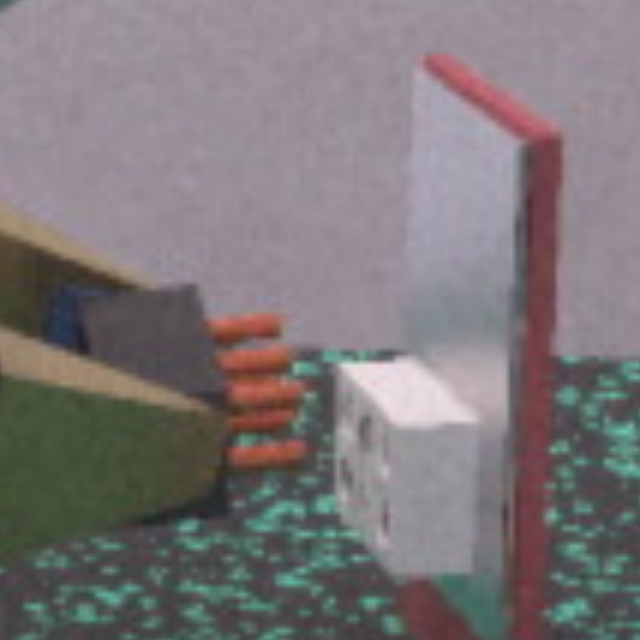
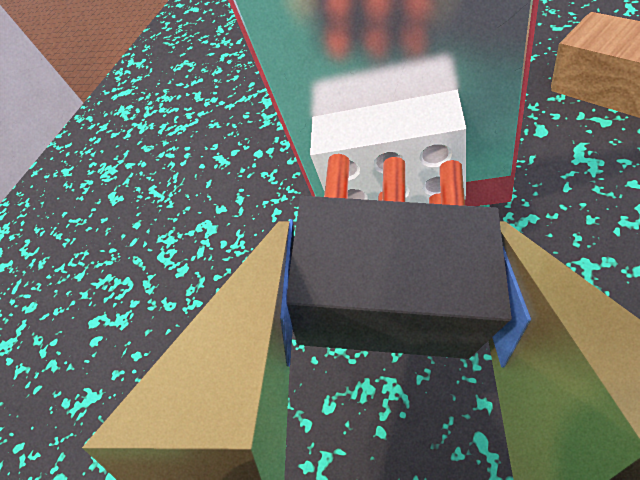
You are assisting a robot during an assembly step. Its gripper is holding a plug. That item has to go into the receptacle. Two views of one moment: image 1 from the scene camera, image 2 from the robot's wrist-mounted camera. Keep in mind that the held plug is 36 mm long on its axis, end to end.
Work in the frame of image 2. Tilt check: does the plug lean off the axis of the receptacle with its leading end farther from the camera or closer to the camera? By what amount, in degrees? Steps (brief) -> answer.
Leading end at (391, 180)
30 mm back along its center line: (389, 304)
If it were straight, that would be at (400, 298)
The difference has a component of 6.1 px farther from the camera
At about 2.36 px/mm, that's 6.1 / 2.36 = 2.6 mm
Its tail end leans asin(2.6 / 30) = 5° that way, so its leading end points closer to the camera
=> 5° closer
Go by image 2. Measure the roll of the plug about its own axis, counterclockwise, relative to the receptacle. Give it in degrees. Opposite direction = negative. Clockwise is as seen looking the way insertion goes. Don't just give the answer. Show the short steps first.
Across its leading end, its midline runs from (331, 177) to (451, 184)
Matched to the receptacle, that would run from (333, 185) to (453, 175)
So it's rolled about 14° clockwise
=> -14
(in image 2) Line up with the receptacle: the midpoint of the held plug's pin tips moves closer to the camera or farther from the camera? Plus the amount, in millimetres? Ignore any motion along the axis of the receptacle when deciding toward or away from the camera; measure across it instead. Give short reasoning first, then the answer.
Image 2: leading end at (391, 180), receptacle at (392, 178)
Image 1: leading end at (290, 389), receptacle at (364, 467)
Let g be the gap along the axis, d the offset away from image 2's camera, and s the offset to the right in image 2
s ≈ -0.3 mm
In image 2 it looks 0.5 mm out along the axis: 0.74 g + 0.67 d = 0.5
In image 1 it looks -14.4 mm across the axis (down is positive): 0.92 d + 0.39 s = -14.4
Solving: g = 14.7 mm, d = -15.5 mm
=> 15.5 mm farther
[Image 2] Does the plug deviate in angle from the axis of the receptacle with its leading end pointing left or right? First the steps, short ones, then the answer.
Leading end at (391, 180)
30 mm back along its center line: (389, 304)
If it were straight, that would be at (400, 298)
The difference has a component of 11.6 px left
At about 5.25 px/mm, that's 11.6 / 5.25 = 2.2 mm
Its tail end leans asin(2.2 / 30) = 4° that way, so its leading end points right
=> right
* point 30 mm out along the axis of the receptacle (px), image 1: (203, 477)
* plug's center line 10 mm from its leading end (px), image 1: (235, 395)
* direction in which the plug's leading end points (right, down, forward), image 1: [0.97, -0.06, 0.22]
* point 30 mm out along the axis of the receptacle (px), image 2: (399, 272)
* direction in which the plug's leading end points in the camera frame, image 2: [0.08, -0.87, 0.48]
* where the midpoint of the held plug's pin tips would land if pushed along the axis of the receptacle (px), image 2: (387, 136)
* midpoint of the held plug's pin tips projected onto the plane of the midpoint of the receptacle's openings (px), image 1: (369, 385)
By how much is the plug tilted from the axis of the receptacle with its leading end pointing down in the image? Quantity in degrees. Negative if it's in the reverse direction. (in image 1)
-3
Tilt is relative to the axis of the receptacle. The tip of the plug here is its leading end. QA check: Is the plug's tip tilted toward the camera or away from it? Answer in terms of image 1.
The tip is tilted 6° toward the camera.
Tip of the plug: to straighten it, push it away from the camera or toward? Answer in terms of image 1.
Away
